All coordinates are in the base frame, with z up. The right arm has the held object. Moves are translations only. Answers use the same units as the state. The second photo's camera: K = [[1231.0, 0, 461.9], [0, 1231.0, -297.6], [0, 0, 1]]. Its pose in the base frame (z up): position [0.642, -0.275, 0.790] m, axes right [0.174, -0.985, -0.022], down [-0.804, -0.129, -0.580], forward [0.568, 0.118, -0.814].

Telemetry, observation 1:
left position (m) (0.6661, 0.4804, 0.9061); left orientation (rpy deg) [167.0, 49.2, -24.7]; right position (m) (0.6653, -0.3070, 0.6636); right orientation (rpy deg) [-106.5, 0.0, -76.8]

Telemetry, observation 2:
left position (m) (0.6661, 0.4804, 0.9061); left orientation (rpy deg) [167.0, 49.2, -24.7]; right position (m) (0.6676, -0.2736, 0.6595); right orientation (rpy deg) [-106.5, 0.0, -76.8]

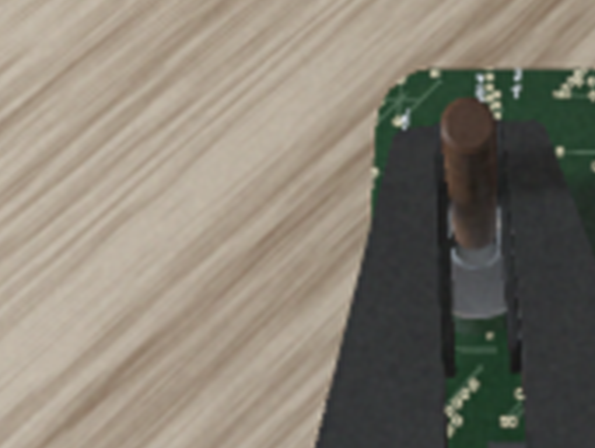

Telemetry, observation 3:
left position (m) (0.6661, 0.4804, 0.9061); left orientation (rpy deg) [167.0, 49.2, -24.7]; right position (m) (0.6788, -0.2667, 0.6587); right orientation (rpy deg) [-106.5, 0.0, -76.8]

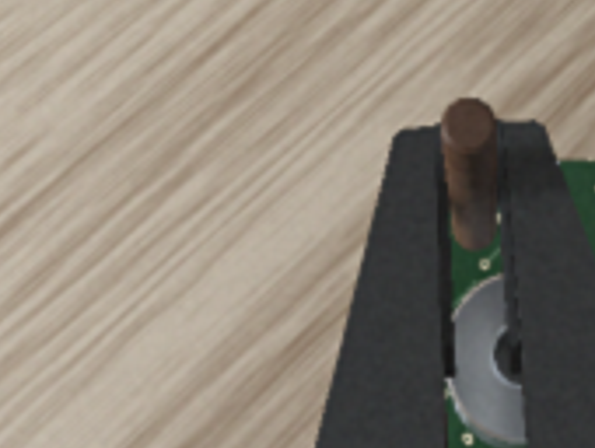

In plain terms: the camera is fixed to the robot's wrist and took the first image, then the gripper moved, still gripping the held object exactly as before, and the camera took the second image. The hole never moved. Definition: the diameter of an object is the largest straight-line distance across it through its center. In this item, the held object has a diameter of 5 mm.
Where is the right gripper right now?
(0.6788, -0.2667, 0.6587)
